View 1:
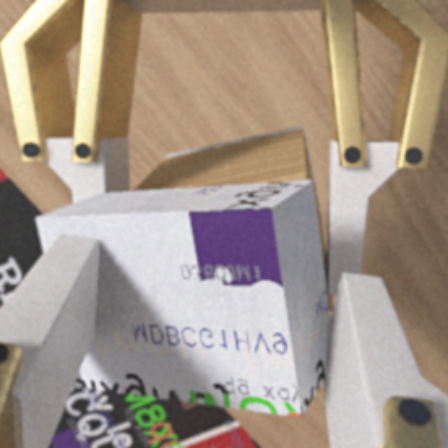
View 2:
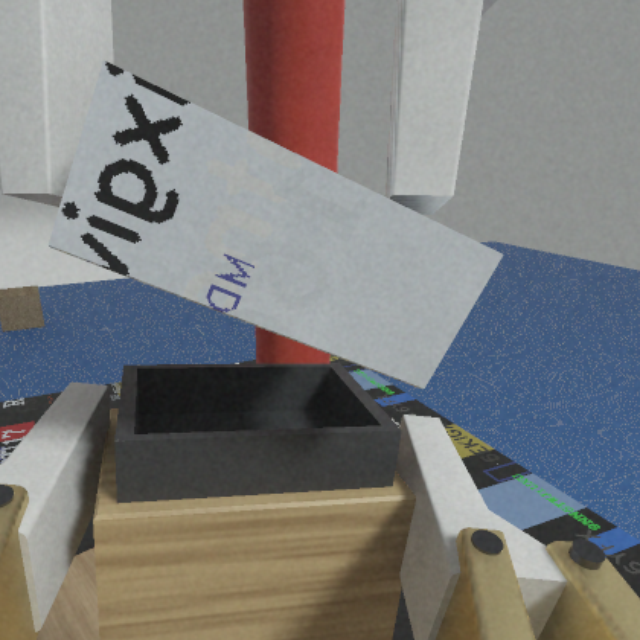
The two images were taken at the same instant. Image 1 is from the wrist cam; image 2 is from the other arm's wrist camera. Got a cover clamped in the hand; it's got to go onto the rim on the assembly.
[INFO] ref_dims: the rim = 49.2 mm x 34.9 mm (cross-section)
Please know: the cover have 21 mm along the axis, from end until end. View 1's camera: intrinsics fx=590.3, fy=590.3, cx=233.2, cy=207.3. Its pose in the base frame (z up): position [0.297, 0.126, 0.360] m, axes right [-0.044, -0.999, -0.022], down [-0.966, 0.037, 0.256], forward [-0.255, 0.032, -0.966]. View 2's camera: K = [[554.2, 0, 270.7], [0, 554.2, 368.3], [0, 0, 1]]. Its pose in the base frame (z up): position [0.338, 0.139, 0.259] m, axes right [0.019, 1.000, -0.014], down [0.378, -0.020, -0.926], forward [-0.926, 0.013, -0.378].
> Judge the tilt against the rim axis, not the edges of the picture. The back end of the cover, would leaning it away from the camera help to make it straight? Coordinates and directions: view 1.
No
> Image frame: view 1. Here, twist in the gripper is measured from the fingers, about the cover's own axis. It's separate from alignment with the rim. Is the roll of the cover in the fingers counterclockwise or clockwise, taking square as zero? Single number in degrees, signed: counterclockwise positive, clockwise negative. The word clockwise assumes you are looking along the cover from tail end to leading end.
18
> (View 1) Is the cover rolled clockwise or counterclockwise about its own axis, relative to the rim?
clockwise
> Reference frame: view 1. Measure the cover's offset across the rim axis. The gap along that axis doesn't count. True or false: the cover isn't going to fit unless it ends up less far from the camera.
False
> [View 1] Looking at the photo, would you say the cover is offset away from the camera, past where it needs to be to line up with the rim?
No
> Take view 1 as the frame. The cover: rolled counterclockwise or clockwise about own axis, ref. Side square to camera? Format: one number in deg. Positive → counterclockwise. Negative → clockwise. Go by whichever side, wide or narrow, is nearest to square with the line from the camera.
-32
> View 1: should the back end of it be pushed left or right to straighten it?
right
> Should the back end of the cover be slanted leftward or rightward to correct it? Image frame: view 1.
It should be slanted rightward.
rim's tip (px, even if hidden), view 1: (218, 278)
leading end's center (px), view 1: (211, 271)
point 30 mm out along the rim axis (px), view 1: (201, 334)
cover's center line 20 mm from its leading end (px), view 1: (162, 308)
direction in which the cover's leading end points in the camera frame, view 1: [0.44, -0.26, 0.86]
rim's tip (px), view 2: (249, 394)
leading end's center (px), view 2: (242, 285)
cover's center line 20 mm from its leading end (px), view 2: (294, 164)
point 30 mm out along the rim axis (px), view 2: (257, 239)
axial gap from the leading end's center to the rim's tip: 2.4 cm
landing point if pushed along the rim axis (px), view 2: (235, 421)
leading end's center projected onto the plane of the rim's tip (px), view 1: (223, 235)
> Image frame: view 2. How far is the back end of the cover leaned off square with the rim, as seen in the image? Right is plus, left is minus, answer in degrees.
20°
